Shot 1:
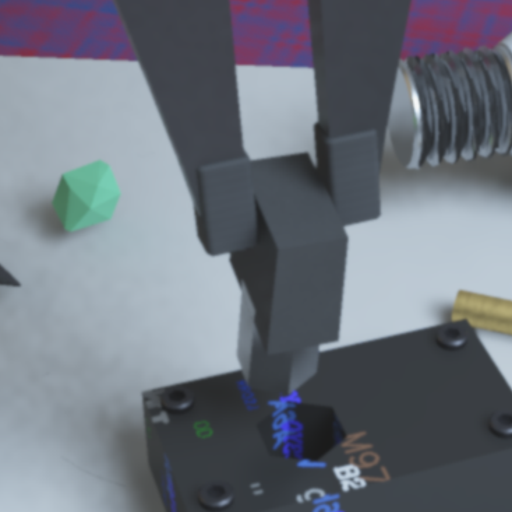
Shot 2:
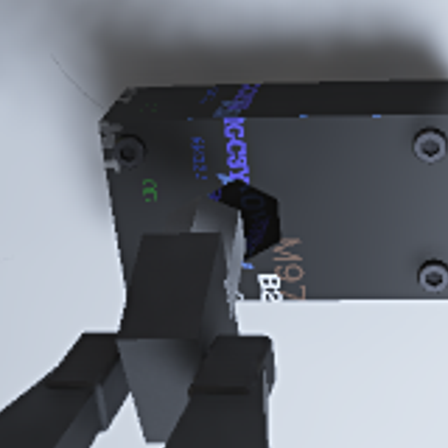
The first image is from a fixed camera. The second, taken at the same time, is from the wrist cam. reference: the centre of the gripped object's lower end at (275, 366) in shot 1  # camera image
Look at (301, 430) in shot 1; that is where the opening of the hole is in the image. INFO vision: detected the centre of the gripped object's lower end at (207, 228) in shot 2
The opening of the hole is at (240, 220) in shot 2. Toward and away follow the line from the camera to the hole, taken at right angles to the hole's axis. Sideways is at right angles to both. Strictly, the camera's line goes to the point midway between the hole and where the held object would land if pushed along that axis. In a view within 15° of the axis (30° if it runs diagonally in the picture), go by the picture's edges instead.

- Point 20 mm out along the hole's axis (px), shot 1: (300, 346)
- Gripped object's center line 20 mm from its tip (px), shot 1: (284, 289)
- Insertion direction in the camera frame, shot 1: [-0.03, 0.79, 0.61]
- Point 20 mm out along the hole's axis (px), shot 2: (219, 272)
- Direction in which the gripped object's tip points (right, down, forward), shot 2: [-0.08, -0.58, 0.81]
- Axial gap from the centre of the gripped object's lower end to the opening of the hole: 12 mm
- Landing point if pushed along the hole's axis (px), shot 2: (221, 197)
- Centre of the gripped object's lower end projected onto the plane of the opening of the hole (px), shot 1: (277, 418)

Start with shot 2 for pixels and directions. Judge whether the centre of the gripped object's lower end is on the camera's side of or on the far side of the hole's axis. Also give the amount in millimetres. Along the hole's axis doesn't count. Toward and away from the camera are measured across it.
3 mm to the camera's side

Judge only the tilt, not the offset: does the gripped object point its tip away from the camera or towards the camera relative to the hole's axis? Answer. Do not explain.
Towards

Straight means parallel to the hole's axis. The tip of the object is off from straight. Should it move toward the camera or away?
away

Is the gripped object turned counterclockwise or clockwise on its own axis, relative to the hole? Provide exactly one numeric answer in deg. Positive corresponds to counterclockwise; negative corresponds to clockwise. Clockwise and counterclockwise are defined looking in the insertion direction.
0

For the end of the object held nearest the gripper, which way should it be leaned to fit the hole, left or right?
left

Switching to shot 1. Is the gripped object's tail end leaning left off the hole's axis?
No

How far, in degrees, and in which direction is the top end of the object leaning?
5° to the right

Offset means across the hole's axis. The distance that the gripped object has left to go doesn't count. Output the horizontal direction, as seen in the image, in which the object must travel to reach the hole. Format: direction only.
right

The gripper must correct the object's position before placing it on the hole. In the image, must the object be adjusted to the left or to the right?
To the right
